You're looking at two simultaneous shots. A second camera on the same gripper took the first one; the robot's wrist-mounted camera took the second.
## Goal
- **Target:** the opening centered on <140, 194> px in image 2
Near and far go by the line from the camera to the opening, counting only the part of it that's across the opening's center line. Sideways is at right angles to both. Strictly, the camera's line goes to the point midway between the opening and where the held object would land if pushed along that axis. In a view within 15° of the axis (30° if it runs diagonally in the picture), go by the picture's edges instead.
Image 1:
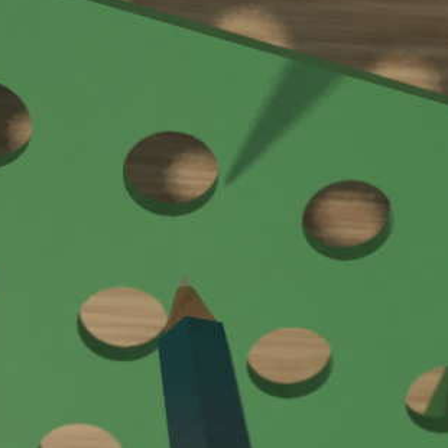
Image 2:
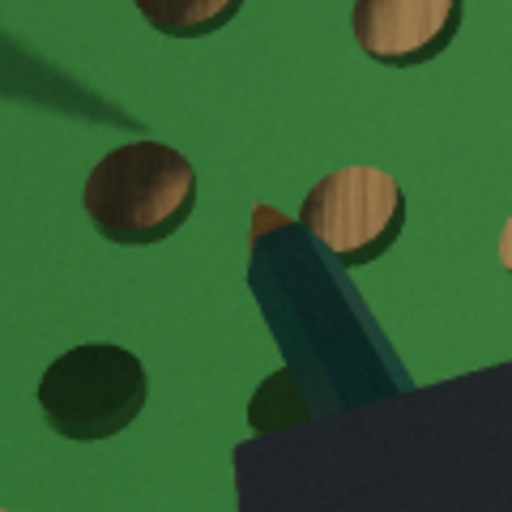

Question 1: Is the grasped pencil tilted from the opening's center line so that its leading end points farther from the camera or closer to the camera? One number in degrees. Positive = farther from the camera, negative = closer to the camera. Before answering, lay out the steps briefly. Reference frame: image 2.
Leading end at (255, 202)
30 mm back along its center line: (321, 322)
If it were straight, that would be at (335, 352)
The difference has a component of 31.8 px closer to the camera
At about 8.76 px/mm, that's 31.8 / 8.76 = 3.6 mm
Its back end leans asin(3.6 / 30) = 7° that way, so its leading end points farther from the camera
=> 7

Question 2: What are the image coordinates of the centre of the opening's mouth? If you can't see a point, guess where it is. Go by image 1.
(171, 174)

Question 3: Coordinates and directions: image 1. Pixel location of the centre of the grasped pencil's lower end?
(183, 279)

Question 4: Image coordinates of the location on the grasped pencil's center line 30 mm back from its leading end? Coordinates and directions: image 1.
(206, 414)

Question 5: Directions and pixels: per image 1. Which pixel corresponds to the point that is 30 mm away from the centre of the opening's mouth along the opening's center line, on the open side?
(161, 295)

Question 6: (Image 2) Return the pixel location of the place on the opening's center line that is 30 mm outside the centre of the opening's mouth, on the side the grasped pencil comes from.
(198, 336)

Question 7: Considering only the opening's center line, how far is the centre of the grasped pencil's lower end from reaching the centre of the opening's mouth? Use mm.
9.0 mm

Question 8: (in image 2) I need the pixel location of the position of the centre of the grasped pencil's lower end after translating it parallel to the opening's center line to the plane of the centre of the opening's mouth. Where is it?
(236, 165)

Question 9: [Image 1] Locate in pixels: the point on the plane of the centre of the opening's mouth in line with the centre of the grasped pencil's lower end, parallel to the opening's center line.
(184, 245)
